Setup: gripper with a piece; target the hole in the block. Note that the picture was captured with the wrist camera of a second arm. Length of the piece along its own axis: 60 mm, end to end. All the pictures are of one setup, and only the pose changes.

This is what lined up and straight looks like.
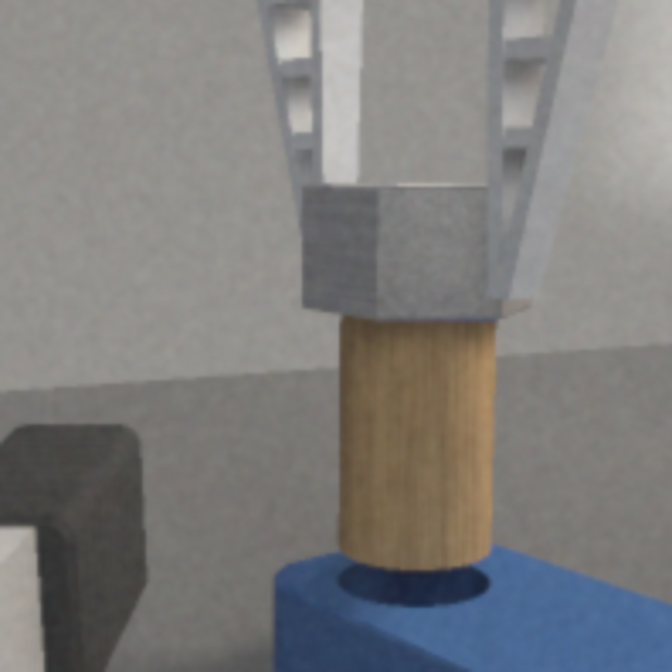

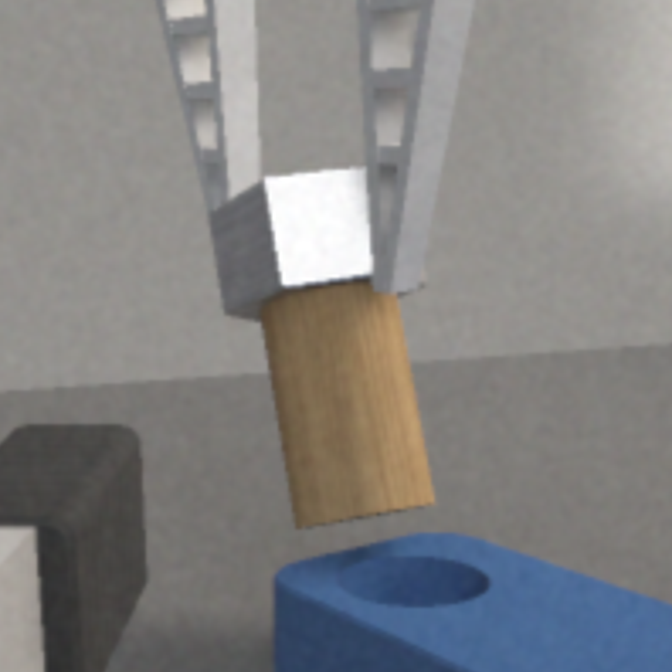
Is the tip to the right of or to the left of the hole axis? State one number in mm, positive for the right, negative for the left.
-8.6
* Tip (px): [365, 516]
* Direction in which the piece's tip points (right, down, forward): [0.18, 0.97, -0.15]

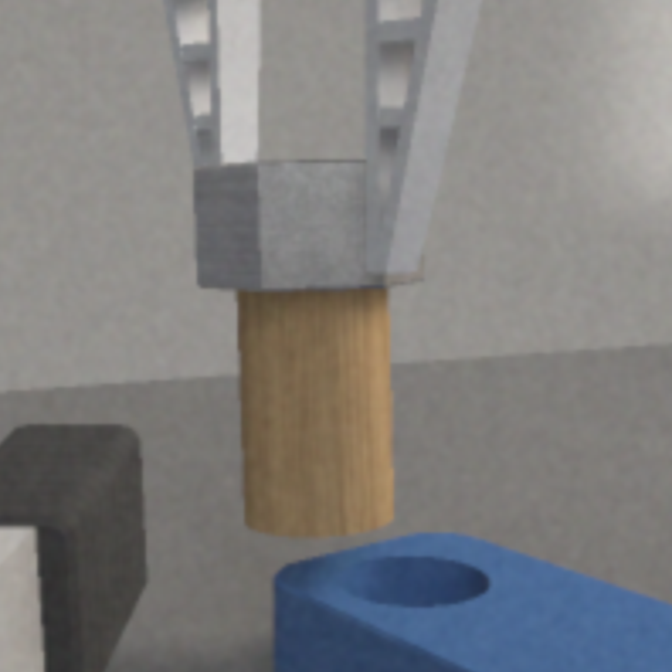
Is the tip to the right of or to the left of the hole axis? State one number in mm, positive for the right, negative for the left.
-16.2
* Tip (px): [319, 518]
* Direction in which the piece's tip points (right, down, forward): [0.02, 0.99, 0.10]

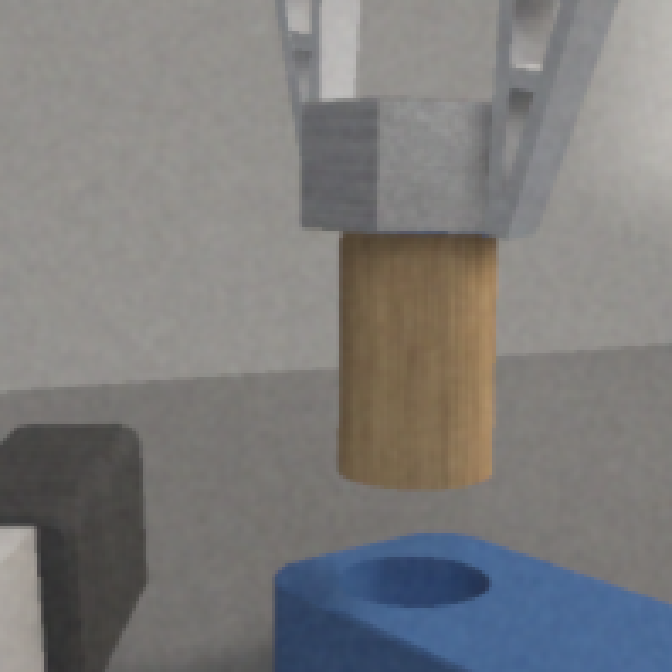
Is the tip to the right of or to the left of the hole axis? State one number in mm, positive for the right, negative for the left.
-0.1
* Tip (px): [414, 470]
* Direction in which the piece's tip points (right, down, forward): [-0.02, 0.99, 0.14]

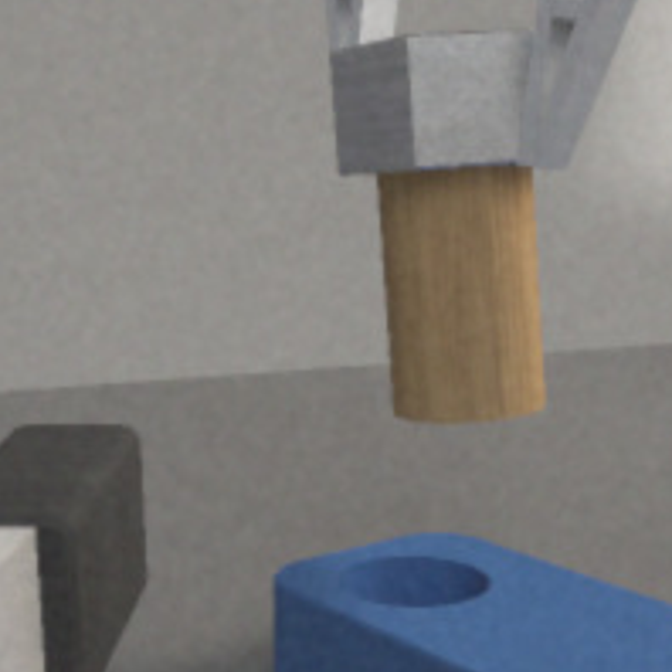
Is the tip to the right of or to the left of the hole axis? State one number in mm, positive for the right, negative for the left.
+8.7
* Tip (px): [469, 408]
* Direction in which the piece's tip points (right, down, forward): [0.07, 0.99, 0.13]

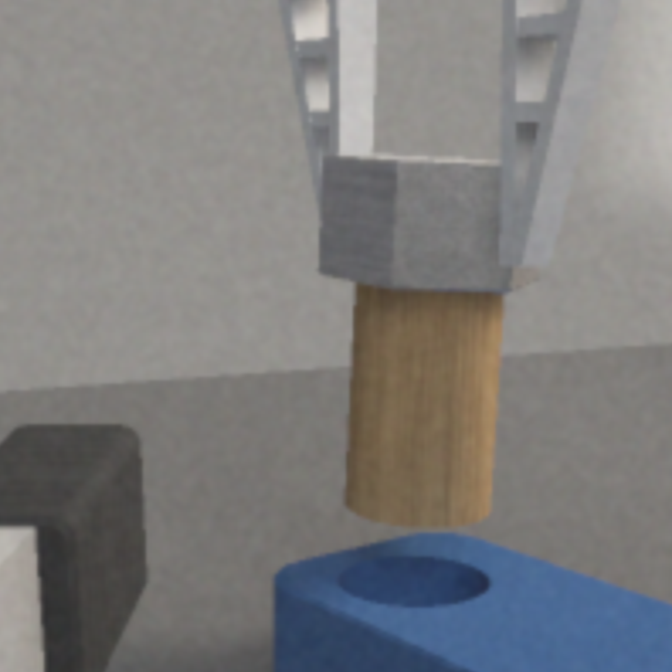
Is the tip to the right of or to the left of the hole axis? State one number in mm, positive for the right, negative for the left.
+0.4
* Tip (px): [417, 504]
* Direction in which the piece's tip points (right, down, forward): [-0.05, 0.98, 0.17]

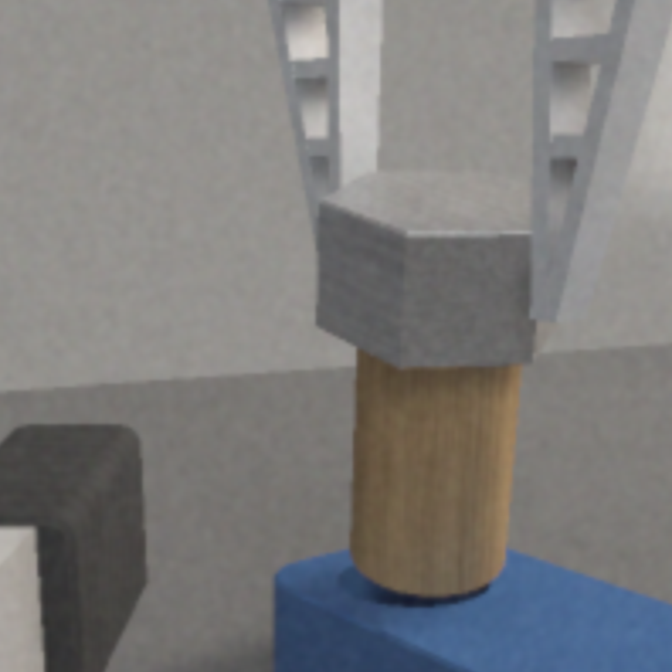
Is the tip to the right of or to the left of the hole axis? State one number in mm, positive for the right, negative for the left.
+2.2
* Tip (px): [427, 551]
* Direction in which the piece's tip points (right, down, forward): [-0.04, 0.93, 0.37]

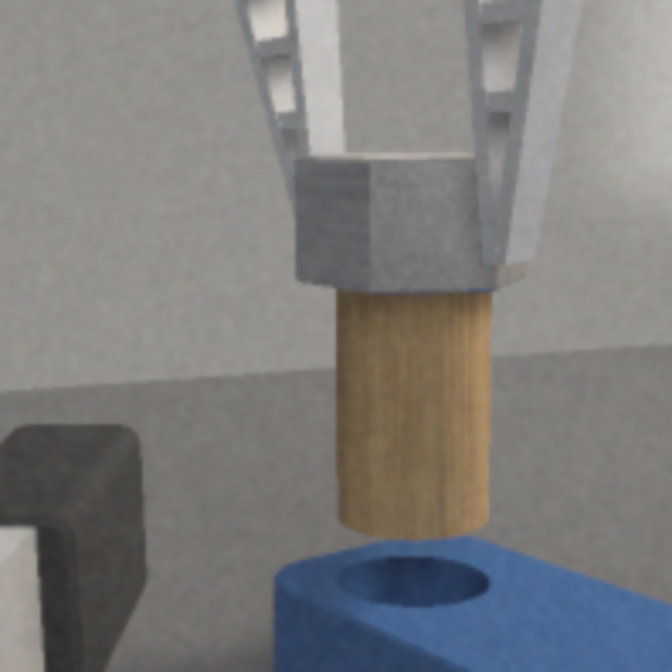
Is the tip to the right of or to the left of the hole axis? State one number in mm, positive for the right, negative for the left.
-0.4
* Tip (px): [412, 515]
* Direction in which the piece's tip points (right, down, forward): [0.00, 0.98, 0.18]
